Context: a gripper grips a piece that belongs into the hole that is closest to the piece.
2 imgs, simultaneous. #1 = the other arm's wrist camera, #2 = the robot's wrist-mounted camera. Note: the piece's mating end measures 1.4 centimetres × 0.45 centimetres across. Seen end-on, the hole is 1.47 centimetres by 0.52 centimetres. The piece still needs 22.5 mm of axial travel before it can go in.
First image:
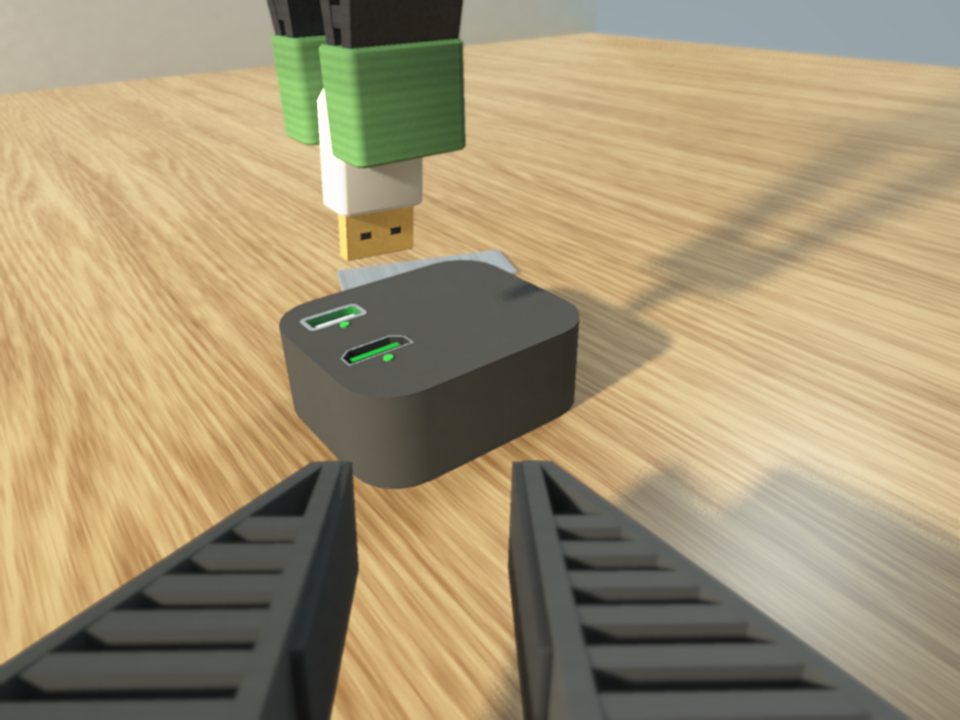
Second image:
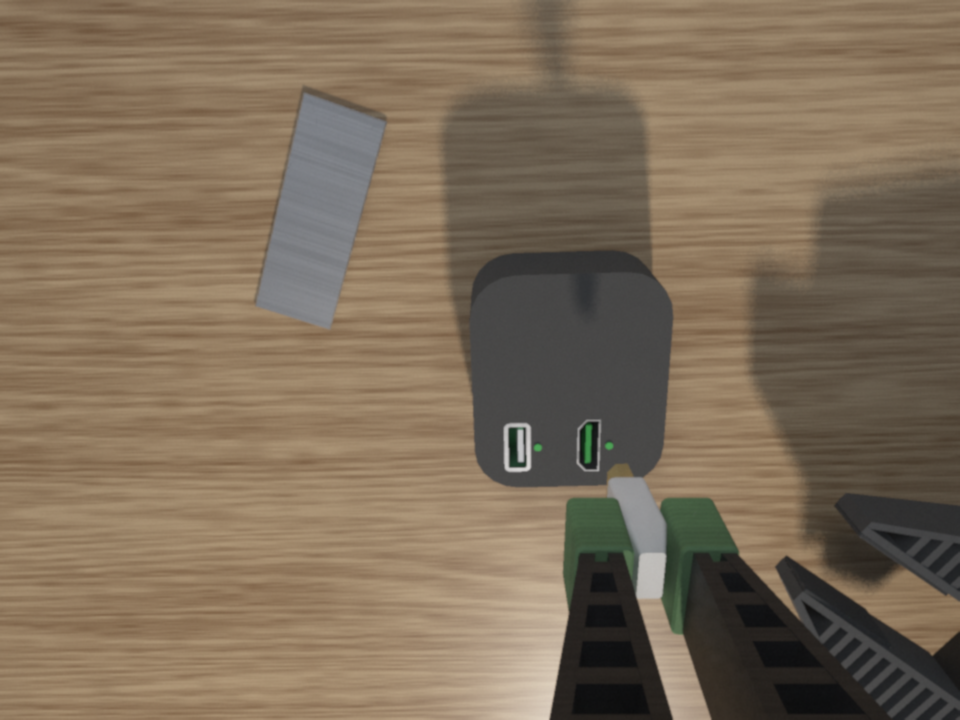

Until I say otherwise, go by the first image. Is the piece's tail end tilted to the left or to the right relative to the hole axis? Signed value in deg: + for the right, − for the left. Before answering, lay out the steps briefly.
Tip at [375, 251]
10 mm back along its center line: [374, 199]
If it were straight, that would be at [370, 199]
The difference has a component of 3.8 px to the right
At about 5.53 px/mm, that's 3.8 / 5.53 = 0.7 mm
Its tail end leans asin(0.7 / 10) = 4° that way, so its tip points to the left
Answer: 4

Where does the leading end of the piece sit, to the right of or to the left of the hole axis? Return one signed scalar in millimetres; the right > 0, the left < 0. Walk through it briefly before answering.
Tip at [375, 251], hole at [375, 348]
Gap along the axis ≈ 22.5 mm
Pushed straight in, it lands at [385, 353]
Its miss has a component of 10.2 px to the right
Scale that way ≈ 4.86 px/mm
Offset = 10.2 / 4.86 = 2.1 mm
Answer: 2.1

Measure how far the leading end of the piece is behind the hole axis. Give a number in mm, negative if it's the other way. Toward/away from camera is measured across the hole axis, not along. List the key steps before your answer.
The first image: tip at [375, 251], hole at [375, 348]
The second image: tip at [615, 490], hole at [588, 445]
Let g be the gap along the axis, d the offset away from the first image's camera, and s the offset to the right in the first image
s ≈ 2.1 mm
In the first image it looks 18.3 mm out along the axis: 0.87 g + 0.49 d = 18.3
In the second image it looks 11.5 mm out along the axis: 0.5 g - 0.58 d - 0.64 s = 11.5
Solving: g = 22.6 mm, d = -2.7 mm
Answer: -2.7

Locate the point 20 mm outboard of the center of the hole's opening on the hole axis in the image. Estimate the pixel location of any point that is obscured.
[365, 259]

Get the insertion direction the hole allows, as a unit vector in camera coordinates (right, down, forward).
[0.02, 0.86, 0.51]

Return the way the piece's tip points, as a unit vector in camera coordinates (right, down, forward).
[-0.05, 0.87, 0.50]

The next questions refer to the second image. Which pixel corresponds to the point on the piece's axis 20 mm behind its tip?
[635, 537]

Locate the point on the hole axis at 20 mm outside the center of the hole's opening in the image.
[599, 487]

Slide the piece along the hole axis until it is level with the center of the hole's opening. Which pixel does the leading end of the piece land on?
[601, 443]

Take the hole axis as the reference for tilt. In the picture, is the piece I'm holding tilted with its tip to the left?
Yes

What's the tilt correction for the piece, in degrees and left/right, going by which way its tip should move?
3° right
